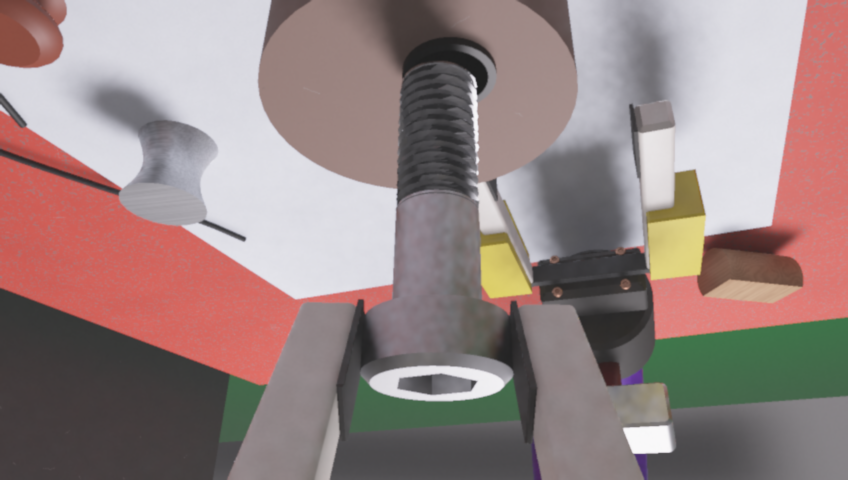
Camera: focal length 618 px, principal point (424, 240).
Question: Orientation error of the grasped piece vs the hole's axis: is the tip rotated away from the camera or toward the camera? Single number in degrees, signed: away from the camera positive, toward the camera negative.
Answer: 0
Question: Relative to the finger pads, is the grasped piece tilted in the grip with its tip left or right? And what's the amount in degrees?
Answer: 0°
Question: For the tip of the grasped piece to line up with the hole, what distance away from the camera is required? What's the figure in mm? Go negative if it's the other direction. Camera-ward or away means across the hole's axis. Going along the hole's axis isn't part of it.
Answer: -0.4
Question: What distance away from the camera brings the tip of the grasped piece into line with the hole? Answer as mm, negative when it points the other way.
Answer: -0.4
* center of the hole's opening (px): (449, 79)
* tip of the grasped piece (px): (438, 85)
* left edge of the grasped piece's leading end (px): (403, 86)
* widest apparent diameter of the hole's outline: 78 px
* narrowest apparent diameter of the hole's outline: 54 px
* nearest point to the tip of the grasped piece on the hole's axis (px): (449, 84)
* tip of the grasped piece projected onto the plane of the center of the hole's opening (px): (438, 80)
